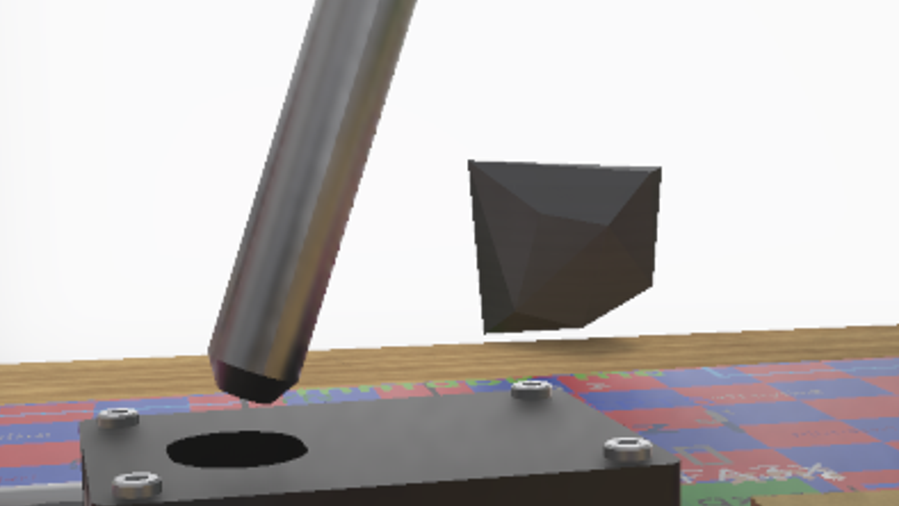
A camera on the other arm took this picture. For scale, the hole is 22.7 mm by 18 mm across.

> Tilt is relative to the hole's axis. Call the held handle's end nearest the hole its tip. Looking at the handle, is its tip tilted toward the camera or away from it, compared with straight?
toward
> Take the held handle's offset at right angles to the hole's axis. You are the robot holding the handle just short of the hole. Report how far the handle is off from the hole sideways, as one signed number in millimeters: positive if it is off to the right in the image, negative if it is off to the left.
+1 mm
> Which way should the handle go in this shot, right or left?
It should go left.
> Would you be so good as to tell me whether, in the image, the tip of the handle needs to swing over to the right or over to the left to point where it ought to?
It needs to swing 20° over to the right.
